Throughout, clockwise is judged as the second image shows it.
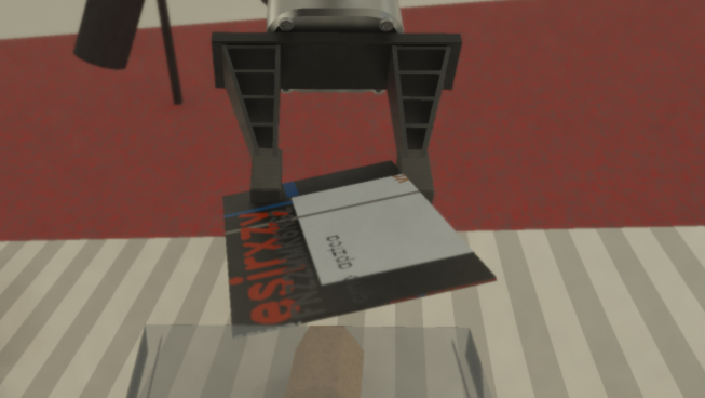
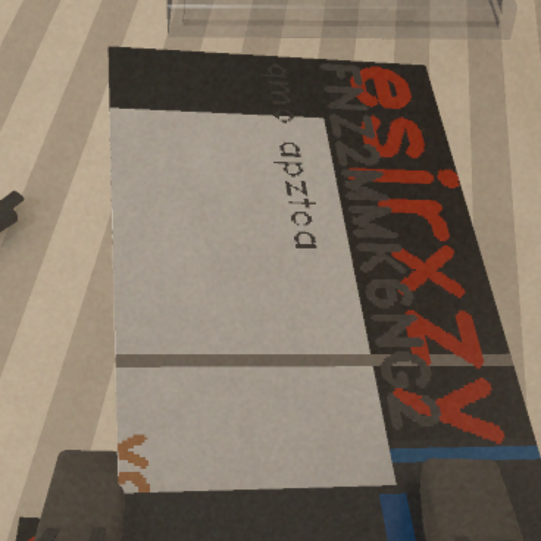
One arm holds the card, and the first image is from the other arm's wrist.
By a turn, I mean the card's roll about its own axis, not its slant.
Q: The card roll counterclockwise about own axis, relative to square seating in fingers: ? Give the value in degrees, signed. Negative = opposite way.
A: -11
